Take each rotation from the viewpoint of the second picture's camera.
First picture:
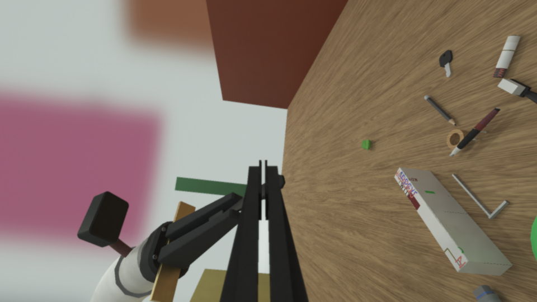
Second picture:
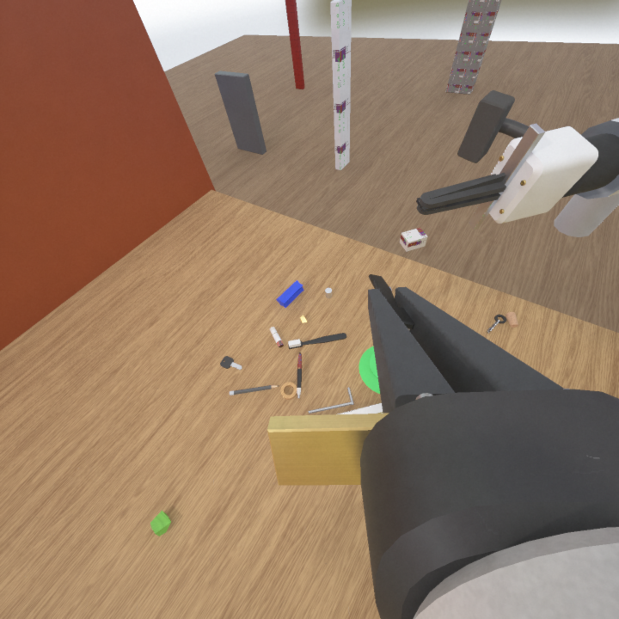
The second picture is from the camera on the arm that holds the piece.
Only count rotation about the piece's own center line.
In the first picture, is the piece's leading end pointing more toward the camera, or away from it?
toward

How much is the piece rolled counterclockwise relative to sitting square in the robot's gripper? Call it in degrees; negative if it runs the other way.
-15
